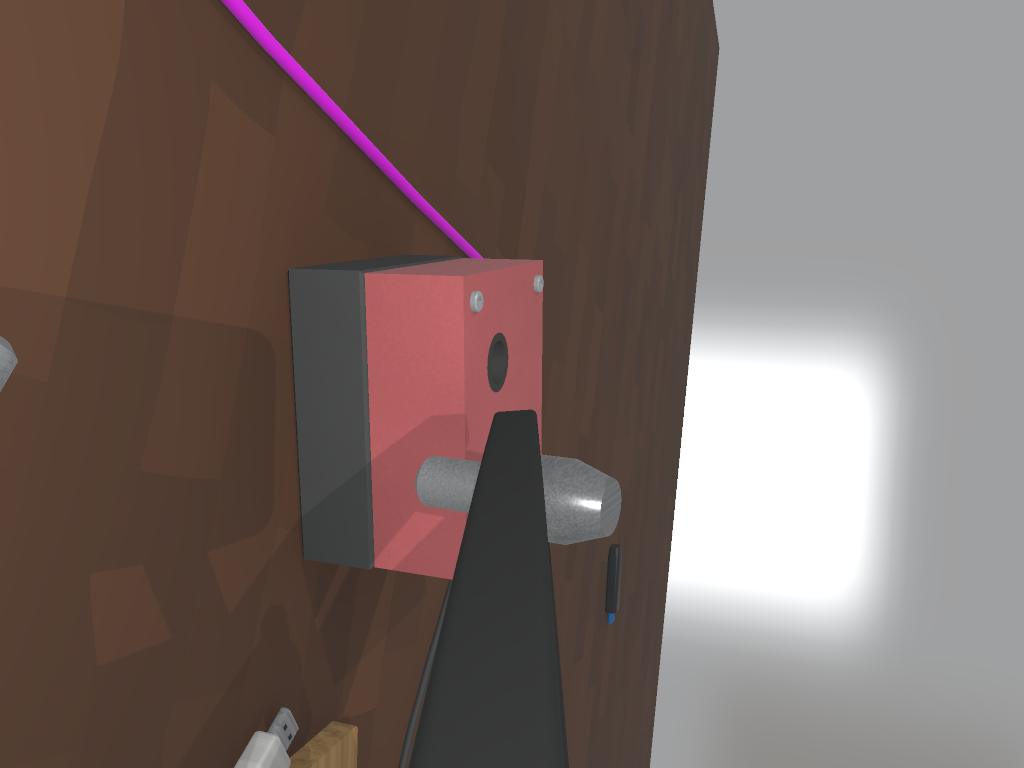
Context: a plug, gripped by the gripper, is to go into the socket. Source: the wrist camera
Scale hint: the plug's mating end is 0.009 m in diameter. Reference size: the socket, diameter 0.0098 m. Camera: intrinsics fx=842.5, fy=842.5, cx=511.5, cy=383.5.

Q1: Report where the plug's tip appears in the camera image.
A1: (424, 480)

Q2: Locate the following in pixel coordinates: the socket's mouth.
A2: (498, 362)

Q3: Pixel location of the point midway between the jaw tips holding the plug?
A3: (522, 474)

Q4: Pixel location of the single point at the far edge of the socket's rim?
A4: (505, 364)

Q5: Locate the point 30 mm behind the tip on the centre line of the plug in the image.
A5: (578, 502)

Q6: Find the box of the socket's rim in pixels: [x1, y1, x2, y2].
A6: [490, 340, 505, 384]

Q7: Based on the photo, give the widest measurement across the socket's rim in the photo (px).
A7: 44 px

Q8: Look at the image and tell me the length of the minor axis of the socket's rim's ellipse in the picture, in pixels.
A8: 15 px

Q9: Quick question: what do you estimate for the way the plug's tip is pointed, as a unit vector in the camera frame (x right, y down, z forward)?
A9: [-0.88, -0.07, 0.47]

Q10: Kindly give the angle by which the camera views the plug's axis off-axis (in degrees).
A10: 57.2 degrees

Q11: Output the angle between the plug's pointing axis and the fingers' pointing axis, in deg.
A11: 65.5 degrees

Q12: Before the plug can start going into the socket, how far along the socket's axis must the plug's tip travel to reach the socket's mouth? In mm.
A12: 1.5 mm

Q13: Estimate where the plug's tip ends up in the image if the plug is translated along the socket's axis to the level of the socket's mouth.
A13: (417, 479)

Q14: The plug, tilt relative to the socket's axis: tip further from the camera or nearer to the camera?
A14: further

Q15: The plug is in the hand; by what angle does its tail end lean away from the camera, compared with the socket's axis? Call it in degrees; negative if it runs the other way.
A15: -8.7

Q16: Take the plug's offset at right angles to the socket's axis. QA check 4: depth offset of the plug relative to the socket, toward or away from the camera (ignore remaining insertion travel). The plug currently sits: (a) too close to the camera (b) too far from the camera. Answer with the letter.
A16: a

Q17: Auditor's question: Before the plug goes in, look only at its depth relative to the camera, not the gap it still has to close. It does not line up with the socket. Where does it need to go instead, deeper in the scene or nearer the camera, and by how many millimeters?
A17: Deeper in the scene, 36.7 mm
